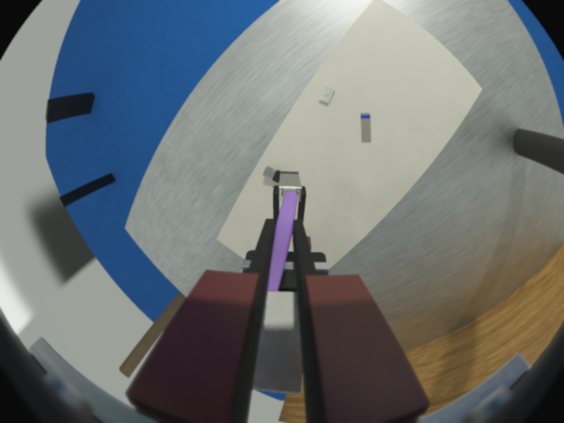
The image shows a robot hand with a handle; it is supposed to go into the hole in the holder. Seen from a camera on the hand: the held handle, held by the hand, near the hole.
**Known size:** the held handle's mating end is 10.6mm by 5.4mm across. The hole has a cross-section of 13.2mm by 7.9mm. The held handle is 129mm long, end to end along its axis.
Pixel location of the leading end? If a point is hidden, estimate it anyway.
(291, 193)
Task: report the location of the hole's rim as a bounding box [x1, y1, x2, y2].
[281, 189, 298, 199]
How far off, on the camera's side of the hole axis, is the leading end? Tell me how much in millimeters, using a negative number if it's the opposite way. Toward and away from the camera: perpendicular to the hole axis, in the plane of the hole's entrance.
+1.2
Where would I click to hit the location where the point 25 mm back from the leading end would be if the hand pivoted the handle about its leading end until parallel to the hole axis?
(292, 207)
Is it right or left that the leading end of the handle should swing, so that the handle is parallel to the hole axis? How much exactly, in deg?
6° left
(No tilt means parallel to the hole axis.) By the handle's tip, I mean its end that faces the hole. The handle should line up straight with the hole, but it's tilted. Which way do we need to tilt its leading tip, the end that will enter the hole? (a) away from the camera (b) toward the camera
a
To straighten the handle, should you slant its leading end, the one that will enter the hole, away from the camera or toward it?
away
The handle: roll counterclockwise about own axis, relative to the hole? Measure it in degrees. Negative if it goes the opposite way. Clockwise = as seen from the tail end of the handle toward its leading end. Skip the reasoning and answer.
+8
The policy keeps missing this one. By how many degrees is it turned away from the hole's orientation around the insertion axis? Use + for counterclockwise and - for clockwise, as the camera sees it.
8°
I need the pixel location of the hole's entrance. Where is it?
(289, 194)
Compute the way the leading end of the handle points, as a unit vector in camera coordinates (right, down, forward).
[0.13, -0.52, 0.84]
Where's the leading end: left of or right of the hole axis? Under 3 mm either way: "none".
none
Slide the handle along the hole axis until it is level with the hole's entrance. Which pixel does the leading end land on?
(291, 193)
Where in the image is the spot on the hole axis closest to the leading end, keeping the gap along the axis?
(289, 194)
